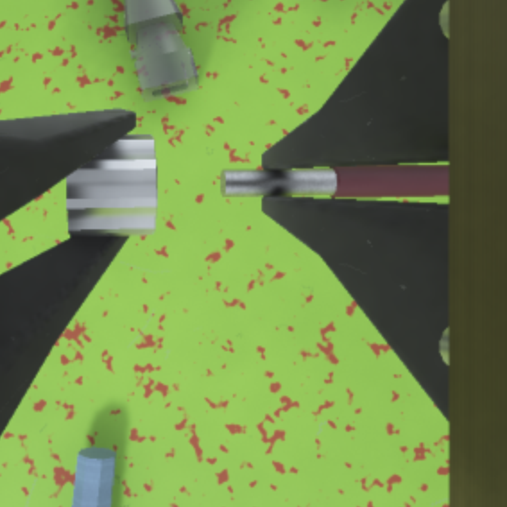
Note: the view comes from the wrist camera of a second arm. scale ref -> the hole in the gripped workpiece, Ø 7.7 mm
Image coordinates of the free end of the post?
[222, 183]

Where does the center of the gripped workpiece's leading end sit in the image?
[152, 184]

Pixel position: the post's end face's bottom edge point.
[223, 197]

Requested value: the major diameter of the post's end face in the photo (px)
28 px

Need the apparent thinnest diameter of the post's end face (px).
6 px

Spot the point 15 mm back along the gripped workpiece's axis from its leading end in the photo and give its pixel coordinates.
[94, 185]

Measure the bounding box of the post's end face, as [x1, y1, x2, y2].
[219, 169, 226, 197]

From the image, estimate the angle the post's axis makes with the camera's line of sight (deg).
77°

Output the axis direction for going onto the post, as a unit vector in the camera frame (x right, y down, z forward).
[0.99, -0.01, 0.13]

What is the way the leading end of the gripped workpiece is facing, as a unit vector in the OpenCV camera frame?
[0.99, -0.01, 0.13]

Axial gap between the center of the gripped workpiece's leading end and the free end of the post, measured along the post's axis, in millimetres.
19 mm

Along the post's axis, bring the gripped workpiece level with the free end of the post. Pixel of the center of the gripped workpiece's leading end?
[222, 183]

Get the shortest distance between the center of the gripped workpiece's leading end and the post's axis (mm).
0 mm
